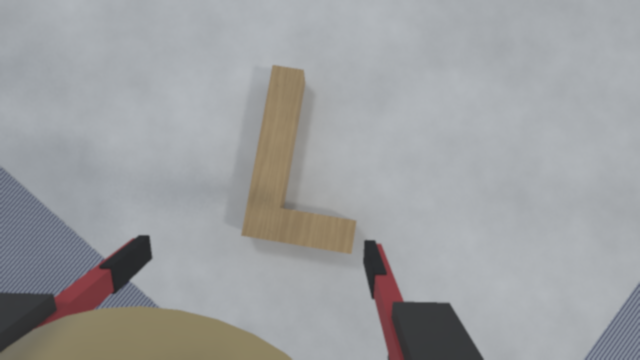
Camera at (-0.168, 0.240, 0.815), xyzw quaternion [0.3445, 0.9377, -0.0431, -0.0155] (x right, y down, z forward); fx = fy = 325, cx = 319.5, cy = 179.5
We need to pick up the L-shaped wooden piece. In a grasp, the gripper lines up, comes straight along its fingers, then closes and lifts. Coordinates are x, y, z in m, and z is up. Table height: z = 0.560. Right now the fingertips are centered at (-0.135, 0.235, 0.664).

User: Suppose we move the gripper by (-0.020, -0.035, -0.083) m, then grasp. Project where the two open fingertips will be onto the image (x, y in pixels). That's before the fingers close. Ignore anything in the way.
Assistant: (203, 178) and (337, 181)

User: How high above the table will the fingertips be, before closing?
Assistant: 0.021 m

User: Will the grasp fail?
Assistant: No.

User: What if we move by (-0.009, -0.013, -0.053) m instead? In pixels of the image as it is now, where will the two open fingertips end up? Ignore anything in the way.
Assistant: (194, 212) and (349, 215)

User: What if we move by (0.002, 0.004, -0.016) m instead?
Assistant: (169, 251) and (361, 255)
